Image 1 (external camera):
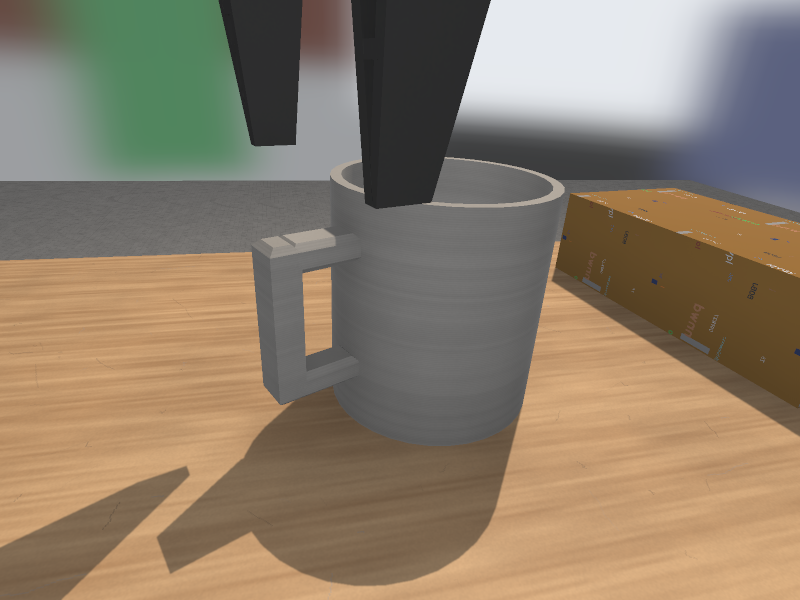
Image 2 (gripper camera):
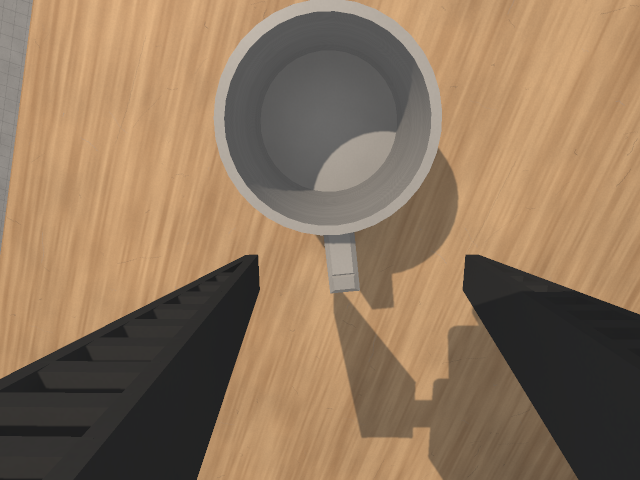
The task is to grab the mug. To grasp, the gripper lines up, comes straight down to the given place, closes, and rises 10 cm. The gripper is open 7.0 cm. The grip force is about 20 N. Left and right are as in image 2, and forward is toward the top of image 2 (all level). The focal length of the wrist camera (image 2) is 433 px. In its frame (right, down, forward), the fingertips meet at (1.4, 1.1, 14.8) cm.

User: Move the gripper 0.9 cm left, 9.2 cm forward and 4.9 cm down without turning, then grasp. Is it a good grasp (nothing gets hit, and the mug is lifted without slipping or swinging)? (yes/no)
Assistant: no

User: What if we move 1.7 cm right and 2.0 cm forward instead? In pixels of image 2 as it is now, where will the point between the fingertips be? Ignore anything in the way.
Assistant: (413, 214)

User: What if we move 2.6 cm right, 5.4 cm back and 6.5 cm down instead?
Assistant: (400, 328)
